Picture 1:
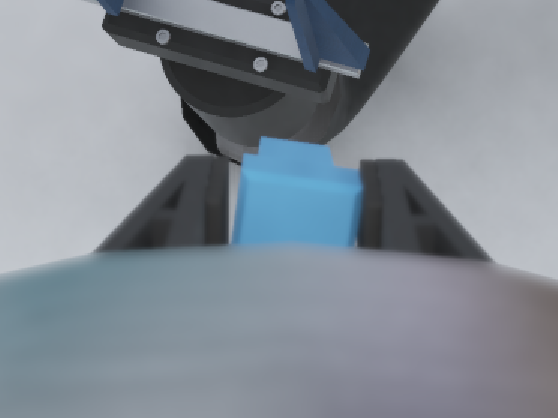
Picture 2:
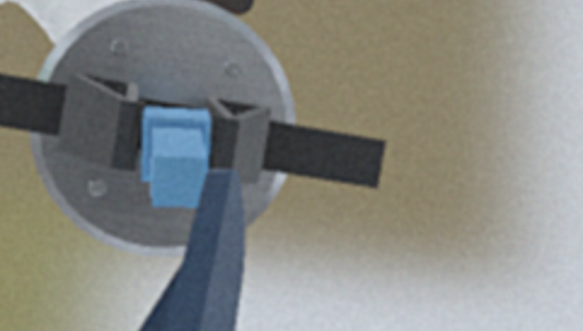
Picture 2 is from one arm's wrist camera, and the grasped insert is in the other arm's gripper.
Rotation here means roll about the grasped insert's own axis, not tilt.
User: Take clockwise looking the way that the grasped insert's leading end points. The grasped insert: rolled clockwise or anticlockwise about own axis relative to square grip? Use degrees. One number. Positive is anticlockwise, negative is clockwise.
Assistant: -7
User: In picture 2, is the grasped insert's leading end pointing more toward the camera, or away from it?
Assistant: Toward
